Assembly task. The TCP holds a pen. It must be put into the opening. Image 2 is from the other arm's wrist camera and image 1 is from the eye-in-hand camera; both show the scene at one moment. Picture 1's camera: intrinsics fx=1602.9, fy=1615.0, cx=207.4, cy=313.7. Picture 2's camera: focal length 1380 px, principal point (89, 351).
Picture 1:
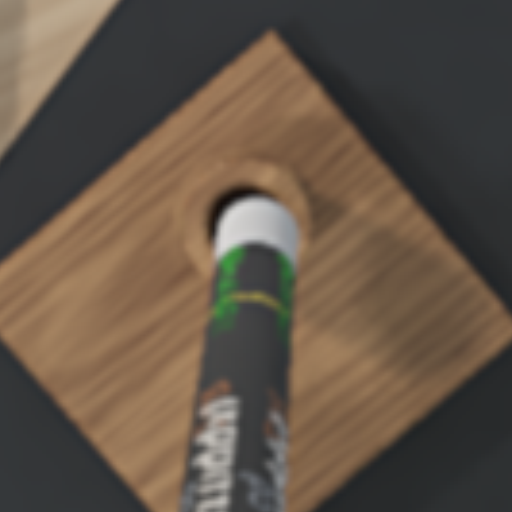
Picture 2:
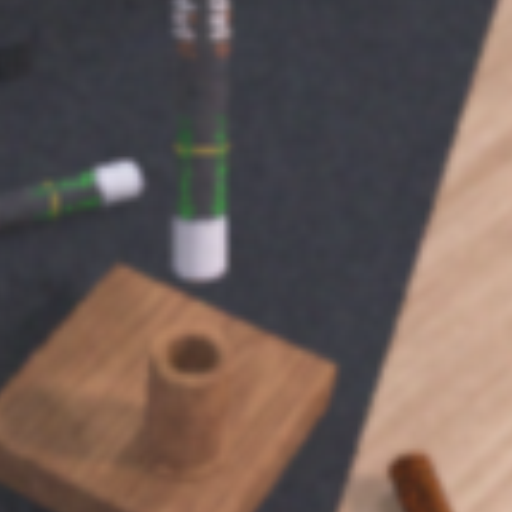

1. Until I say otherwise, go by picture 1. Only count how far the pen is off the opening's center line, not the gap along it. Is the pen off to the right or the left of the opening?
It's off to the right.

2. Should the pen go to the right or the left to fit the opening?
It should go to the left.

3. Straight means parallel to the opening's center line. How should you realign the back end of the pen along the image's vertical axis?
Tilt it up

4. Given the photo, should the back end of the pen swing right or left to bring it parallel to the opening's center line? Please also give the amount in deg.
right, 4.2°

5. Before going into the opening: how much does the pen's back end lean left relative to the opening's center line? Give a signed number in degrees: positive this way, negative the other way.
4.2
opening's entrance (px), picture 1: (246, 224)
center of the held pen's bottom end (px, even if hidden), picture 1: (258, 232)
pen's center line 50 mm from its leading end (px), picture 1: (239, 430)
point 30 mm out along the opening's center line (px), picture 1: (252, 233)
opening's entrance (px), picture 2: (192, 352)
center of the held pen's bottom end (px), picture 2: (198, 272)
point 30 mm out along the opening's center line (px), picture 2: (203, 261)
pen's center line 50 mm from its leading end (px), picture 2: (202, 43)
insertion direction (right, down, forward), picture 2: [-0.03, 0.66, 0.75]
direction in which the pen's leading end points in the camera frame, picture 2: [0.02, 0.91, 0.42]
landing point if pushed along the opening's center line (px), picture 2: (189, 353)
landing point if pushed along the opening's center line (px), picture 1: (252, 224)

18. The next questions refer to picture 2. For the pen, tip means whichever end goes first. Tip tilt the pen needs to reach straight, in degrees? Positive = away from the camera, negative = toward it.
+22.9°
